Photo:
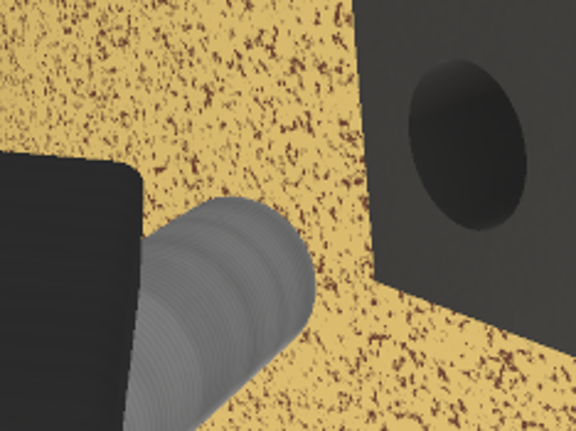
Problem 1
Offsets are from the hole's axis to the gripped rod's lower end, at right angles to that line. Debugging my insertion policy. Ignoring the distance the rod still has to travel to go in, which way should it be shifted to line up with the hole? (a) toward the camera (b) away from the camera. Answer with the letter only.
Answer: a
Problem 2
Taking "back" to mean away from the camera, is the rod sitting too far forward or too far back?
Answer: too far back
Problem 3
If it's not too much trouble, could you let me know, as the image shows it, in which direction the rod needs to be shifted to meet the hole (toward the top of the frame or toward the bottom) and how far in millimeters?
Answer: Toward the top of the frame, 3.1 mm
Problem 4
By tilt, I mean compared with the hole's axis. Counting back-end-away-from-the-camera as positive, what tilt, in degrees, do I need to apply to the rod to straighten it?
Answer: 32.0 degrees
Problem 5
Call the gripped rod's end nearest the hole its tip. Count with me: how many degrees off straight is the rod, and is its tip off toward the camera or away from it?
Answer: 32.0 degrees, away from the camera.
